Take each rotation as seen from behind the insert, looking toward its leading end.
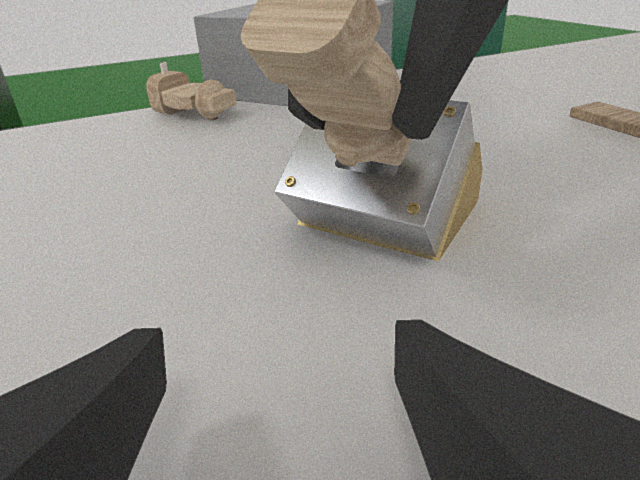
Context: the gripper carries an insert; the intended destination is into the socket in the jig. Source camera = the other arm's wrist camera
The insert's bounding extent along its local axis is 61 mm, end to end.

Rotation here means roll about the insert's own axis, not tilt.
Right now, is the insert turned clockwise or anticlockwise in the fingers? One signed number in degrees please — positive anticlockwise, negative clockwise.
-3
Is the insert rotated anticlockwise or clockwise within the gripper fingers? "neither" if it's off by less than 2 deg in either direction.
Clockwise
